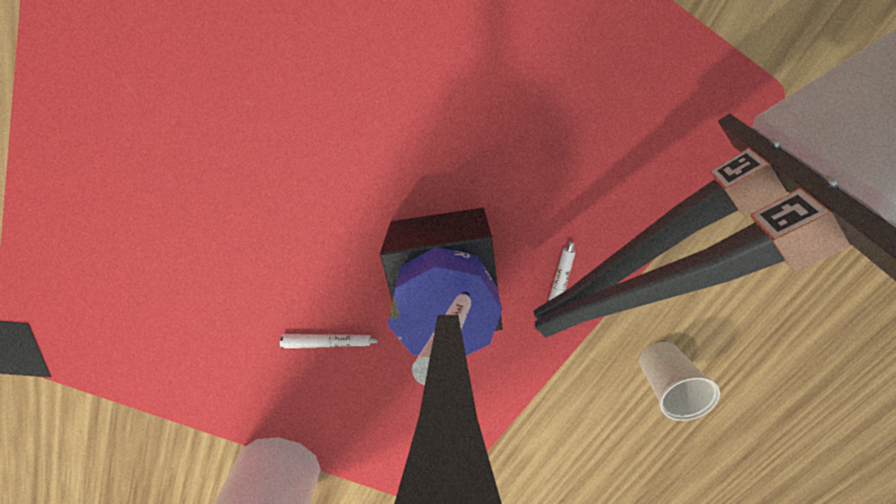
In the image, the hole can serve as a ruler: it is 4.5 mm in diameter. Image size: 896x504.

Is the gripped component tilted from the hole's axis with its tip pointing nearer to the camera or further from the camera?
further
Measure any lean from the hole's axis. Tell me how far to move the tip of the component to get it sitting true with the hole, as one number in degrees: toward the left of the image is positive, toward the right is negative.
12°
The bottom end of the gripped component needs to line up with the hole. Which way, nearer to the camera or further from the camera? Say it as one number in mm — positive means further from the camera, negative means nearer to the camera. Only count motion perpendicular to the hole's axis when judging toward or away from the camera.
1.4
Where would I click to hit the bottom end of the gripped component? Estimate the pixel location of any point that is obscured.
[465, 297]
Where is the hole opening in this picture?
[465, 295]
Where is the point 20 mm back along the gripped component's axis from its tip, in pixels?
[457, 313]
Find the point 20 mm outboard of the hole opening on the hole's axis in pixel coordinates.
[467, 318]
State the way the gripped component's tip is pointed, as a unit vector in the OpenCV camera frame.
[0.21, -0.23, 0.95]
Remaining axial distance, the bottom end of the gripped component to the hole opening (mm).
4.5 mm
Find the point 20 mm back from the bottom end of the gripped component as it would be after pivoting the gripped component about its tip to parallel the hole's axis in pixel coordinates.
[467, 322]
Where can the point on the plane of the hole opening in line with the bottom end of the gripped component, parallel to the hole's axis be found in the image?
[464, 293]
